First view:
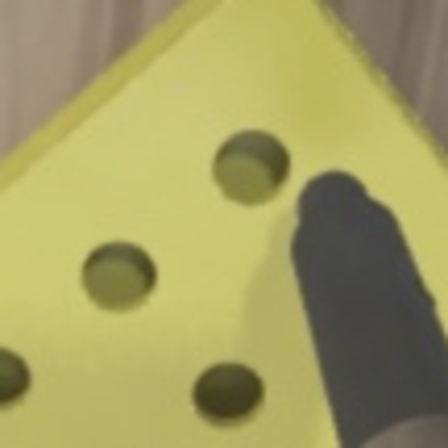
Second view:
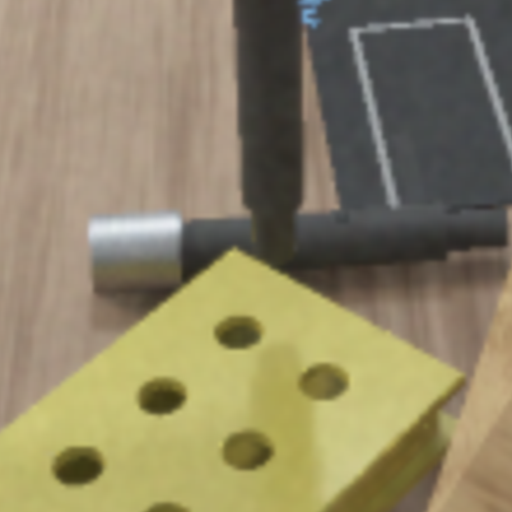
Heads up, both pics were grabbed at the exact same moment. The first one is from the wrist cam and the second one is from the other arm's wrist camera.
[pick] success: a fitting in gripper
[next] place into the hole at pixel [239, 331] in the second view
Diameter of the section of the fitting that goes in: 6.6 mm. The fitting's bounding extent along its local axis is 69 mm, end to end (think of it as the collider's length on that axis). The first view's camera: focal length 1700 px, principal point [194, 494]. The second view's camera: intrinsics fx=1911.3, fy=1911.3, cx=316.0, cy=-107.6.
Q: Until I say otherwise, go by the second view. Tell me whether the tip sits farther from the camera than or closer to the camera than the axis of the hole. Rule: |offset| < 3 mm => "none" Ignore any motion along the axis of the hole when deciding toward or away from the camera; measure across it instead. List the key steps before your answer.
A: The second view: tip at [274, 251], hole at [239, 331]
The first view: tip at [332, 205], hole at [252, 169]
Let g be the gap along the axis, d the offset away from the second view's camera, and s the offset to the right in the second view
s ≈ 6.2 mm
In the second view it looks 11.2 mm out along the axis: 0.73 g + 0.68 d - 0.01 s = 11.2
In the first view it looks 4.2 mm out along the axis: 0.32 g - 0.92 d + 0.24 s = 4.2
Solving: g = 13.7 mm, d = 1.8 mm
Answer: none

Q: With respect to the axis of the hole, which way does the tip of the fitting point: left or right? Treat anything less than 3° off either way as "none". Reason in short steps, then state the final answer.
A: Tip at [274, 251]
30 mm back along its center line: [269, 88]
If it were straight, that would be at [264, 88]
The difference has a component of 5.0 px right
At about 7.05 px/mm, that's 5.0 / 7.05 = 0.7 mm
Its rear end leans asin(0.7 / 30) = 1° that way, so its tip points left
Answer: none

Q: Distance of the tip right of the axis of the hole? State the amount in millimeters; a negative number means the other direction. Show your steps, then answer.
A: Tip at [274, 251], hole at [239, 331]
Gap along the axis ≈ 13.7 mm
Pushed straight in, it lands at [279, 320]
Its miss has a component of 40.9 px right
Scale that way ≈ 6.55 px/mm
Offset = 40.9 / 6.55 = 6.2 mm
Answer: 6.2
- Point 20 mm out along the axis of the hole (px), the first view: [264, 245]
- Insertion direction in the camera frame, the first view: [-0.02, -0.49, 0.87]
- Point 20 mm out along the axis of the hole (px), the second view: [231, 230]
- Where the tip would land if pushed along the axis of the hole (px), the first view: [319, 155]

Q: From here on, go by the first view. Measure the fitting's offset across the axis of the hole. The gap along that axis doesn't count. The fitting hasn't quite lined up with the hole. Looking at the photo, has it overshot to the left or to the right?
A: It has overshot to the right.

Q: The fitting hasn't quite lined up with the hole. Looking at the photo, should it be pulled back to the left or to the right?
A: It should be pulled back to the left.
